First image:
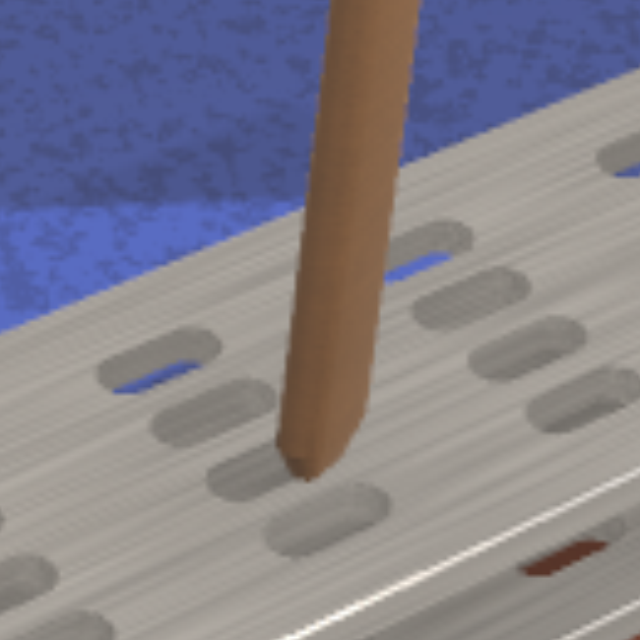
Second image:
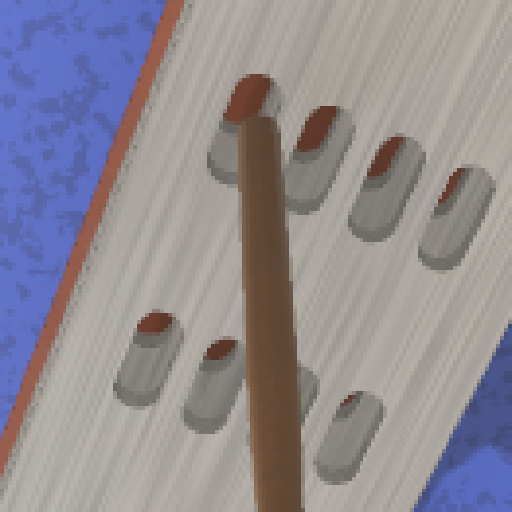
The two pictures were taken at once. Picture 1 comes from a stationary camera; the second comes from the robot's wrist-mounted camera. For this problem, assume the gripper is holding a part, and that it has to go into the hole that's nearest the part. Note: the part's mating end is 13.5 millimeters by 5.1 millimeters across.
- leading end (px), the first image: (317, 461)
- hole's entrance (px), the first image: (327, 520)
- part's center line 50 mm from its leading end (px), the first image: (375, 6)
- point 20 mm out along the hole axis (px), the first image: (343, 363)
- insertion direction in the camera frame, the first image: [-0.11, 0.85, 0.51]
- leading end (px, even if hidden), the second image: (259, 151)
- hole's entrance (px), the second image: (244, 130)
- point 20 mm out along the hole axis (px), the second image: (238, 186)
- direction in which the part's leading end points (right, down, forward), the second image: [-0.05, -0.66, 0.75]
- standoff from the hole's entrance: 6.2 mm
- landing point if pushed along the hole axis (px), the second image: (261, 134)
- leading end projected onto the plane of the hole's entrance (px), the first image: (312, 509)

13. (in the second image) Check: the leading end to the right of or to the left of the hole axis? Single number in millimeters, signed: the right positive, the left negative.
2.1

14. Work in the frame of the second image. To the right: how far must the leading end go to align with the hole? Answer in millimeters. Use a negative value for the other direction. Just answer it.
-2.1

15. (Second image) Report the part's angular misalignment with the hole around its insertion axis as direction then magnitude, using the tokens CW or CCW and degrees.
CCW 25

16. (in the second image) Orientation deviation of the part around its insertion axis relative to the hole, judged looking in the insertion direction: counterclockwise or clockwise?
counterclockwise

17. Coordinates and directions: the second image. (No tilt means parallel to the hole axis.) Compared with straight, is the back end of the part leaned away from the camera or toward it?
Away from the camera

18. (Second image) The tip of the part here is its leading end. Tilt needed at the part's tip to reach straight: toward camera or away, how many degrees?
Away, 9°

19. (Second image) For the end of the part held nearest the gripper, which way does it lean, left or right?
right

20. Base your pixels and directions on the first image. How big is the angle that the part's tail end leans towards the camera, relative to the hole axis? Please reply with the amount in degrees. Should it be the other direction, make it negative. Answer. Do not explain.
-9
